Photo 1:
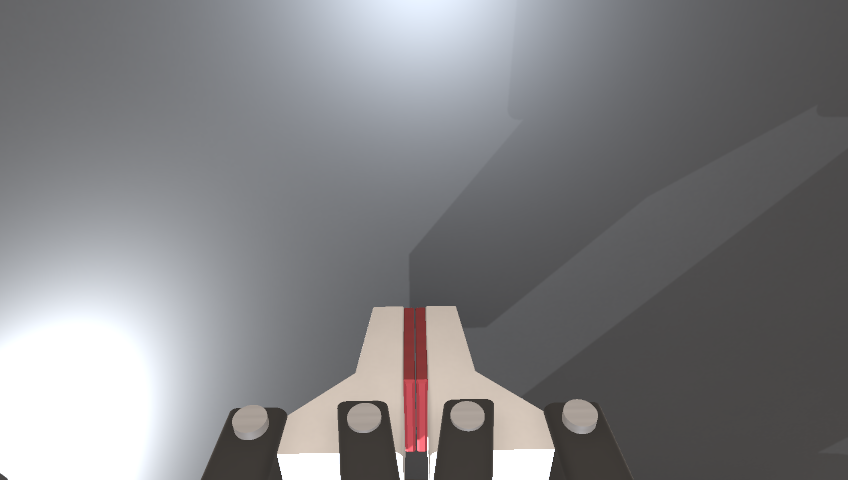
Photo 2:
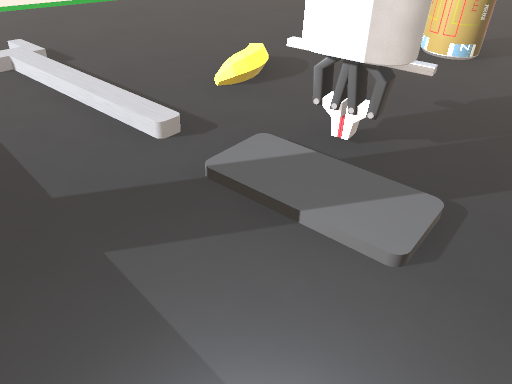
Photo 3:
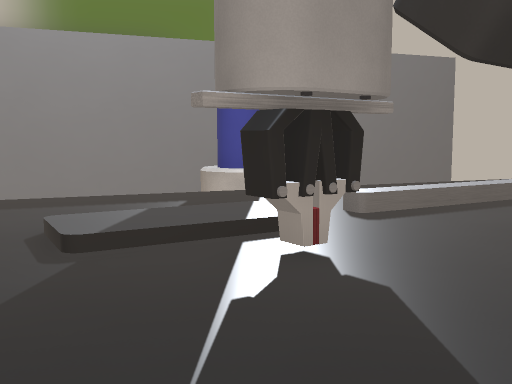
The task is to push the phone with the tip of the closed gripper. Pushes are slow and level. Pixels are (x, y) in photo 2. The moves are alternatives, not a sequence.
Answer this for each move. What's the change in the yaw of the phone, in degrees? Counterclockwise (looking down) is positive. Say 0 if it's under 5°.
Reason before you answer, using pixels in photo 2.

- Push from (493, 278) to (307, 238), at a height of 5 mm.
Center of mass: (317, 187)
Looking along the push, its line passes 53 mm left of the center of mass.
Pushing on the left turns it clockwise.
Answer: -27

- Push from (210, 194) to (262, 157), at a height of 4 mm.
Center of mass: (317, 187)
Looking along the push, its line passes 49 mm left of the center of mass.
Pushing on the left turns it clockwise.
Answer: -31

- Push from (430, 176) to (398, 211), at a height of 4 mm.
Center of mass: (317, 187)
Looking along the push, its line passes 51 mm left of the center of mass.
Pushing on the left turns it clockwise.
Answer: -19

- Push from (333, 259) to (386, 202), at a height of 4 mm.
Center of mass: (317, 187)
Looking along the push, its line passes 42 mm right of the center of mass.
Pushing on the right turns it counterclockwise.
Answer: 35

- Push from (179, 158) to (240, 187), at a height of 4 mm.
Center of mass: (317, 187)
Looking along the push, its line passes 33 mm right of the center of mass.
Pushing on the right turns it counterclockwise.
Answer: 10

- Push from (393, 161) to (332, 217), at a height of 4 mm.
Center of mass: (317, 187)
Looking along the push, its line passes 23 mm left of the center of mass.
Pushing on the left turns it clockwise.
Answer: -39

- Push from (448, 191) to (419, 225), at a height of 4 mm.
Center of mass: (317, 187)
Looking along the push, its line passes 65 mm left of the center of mass.
Pushing on the left turns it clockwise.
Answer: -21
